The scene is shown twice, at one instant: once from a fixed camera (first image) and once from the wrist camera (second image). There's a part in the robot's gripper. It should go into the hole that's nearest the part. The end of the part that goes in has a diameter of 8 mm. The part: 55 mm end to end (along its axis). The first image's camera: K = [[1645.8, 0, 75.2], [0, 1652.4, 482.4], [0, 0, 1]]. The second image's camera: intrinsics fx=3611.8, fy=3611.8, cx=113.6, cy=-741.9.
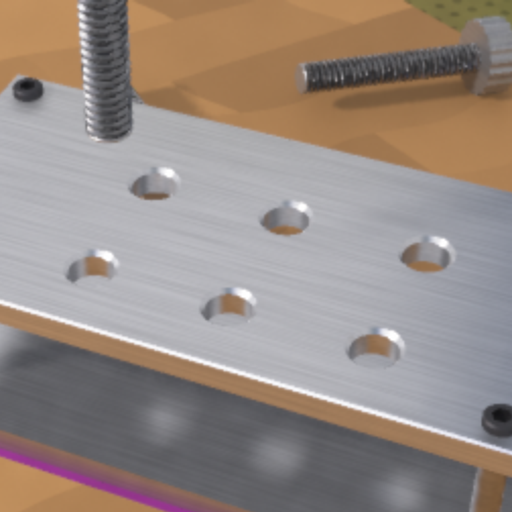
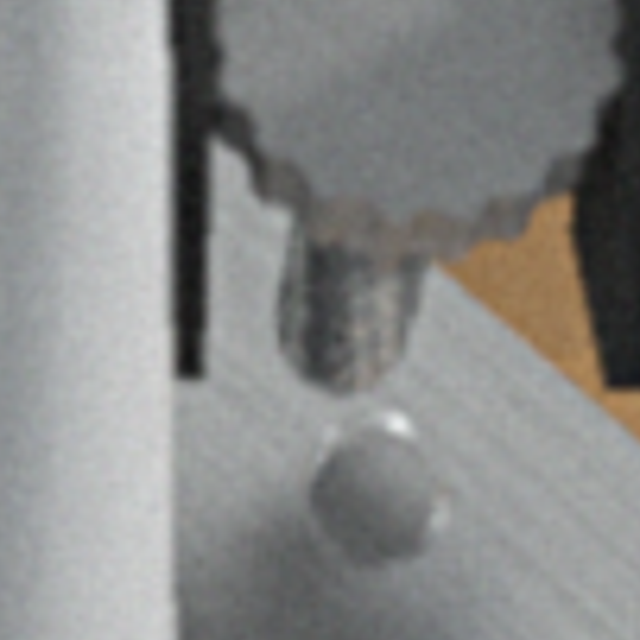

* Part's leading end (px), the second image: (340, 330)
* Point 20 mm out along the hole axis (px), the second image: (398, 415)
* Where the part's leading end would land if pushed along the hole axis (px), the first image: (117, 271)
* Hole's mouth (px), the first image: (91, 268)
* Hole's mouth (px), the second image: (374, 489)
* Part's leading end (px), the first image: (109, 130)
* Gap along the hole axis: 30 mm
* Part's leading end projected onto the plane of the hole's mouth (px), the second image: (311, 449)
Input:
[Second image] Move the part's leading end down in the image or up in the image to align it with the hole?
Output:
Down
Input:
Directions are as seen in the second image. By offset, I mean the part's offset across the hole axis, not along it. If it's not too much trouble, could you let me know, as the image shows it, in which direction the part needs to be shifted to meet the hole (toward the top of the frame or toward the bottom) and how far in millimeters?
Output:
Toward the bottom of the frame, 3 mm
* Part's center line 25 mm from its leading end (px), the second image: (370, 205)
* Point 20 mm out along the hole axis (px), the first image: (84, 176)
